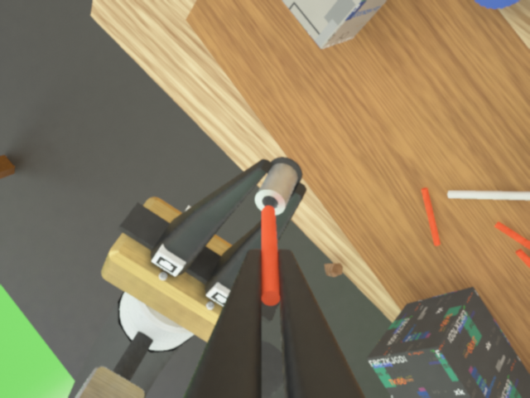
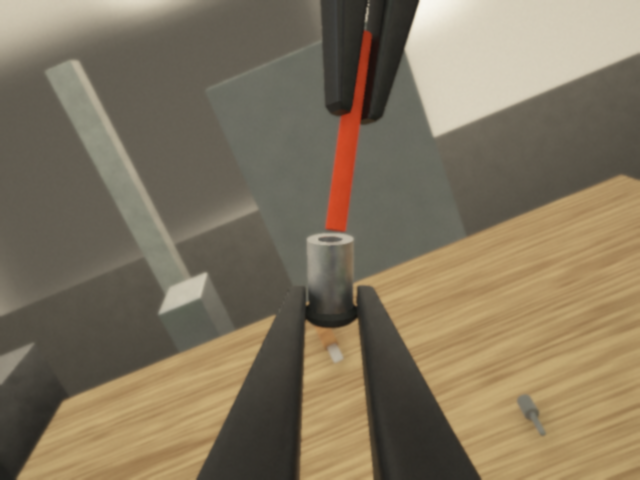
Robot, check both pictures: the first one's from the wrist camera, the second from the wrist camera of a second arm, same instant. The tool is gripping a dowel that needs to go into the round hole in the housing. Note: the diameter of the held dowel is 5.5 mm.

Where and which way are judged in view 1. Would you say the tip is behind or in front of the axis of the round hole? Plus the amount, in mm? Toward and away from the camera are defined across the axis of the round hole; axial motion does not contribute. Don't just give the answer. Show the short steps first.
View 1: tip at x=268, y=211, round hole at x=270, y=202
View 2: tip at x=335, y=230, round hole at x=330, y=239
Let g be the gap along the axis, d the offset away from view 1's camera, and s the offset to the right in view 1
s ≈ 1.1 mm
In view 1 it looks 3.6 mm out along the axis: 0.67 g + 0.74 d = 3.6
In view 2 it looks 2.4 mm out along the axis: 0.97 g - 0.25 d + 0.05 s = 2.4
Solving: g = 3.0 mm, d = 2.2 mm
Answer: 2.2 mm behind

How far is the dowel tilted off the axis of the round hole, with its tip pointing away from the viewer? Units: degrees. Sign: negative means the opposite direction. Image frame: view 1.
+18

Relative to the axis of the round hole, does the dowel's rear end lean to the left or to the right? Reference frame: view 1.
Right

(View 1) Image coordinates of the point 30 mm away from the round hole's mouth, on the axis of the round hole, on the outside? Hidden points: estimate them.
x=245, y=252

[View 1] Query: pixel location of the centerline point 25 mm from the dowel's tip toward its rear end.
x=269, y=243

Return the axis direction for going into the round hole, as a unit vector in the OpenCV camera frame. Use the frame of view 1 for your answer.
[0.30, -0.59, 0.75]

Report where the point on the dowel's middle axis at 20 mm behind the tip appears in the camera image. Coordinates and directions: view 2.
x=345, y=159

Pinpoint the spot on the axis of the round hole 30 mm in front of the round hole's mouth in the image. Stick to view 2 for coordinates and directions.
x=328, y=129

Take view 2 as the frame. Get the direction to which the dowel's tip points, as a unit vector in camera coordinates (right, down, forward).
[-0.14, 0.99, -0.09]

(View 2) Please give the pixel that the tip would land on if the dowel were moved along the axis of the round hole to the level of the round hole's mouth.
x=335, y=240

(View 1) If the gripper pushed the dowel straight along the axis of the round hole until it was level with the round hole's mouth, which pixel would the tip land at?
x=270, y=207
